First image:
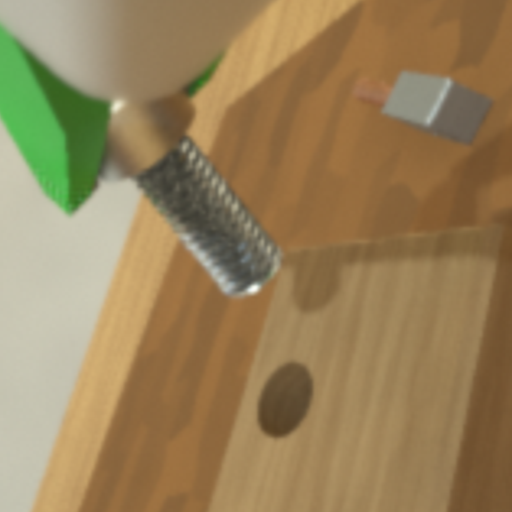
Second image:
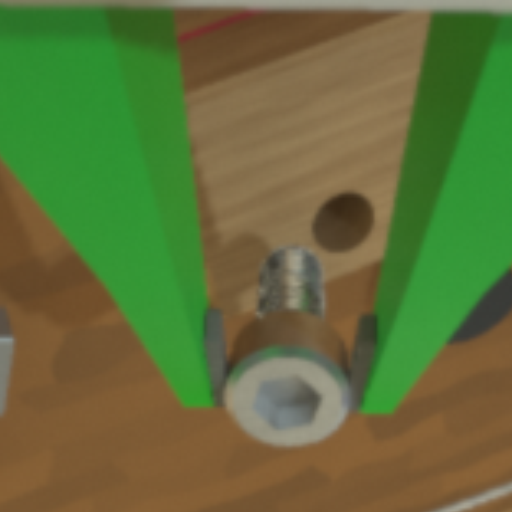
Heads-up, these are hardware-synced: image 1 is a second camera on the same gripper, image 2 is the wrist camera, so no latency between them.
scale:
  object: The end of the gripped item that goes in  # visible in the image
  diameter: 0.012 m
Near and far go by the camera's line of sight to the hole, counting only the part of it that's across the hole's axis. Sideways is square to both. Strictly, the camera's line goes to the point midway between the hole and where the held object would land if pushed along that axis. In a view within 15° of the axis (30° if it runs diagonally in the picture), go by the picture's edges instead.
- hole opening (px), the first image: (284, 399)
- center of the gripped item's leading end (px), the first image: (253, 272)
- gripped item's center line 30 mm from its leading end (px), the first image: (145, 140)
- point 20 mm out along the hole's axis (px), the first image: (192, 352)
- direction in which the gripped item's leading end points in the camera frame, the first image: [0.62, 0.73, 0.29]
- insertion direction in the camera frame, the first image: [0.82, 0.47, 0.32]
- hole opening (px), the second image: (343, 223)
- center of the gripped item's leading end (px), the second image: (291, 272)
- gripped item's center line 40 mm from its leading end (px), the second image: (287, 400)
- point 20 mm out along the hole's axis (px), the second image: (381, 270)
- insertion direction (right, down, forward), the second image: [-0.27, -0.59, 0.76]
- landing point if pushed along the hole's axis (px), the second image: (266, 232)
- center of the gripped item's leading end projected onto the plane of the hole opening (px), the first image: (325, 312)
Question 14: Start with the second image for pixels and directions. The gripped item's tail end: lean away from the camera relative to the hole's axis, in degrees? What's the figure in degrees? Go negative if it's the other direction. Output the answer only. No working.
-12
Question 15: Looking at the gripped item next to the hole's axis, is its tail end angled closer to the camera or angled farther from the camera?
closer
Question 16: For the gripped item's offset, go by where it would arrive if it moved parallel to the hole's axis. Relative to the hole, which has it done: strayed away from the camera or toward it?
toward
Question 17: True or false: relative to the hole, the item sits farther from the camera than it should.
False
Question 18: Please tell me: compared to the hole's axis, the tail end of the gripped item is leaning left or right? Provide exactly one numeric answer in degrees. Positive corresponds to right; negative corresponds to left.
-15
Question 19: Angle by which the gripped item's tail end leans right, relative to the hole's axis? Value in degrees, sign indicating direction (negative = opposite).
-15
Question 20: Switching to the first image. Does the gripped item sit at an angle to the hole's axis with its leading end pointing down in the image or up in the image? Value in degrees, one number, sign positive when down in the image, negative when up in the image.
+19
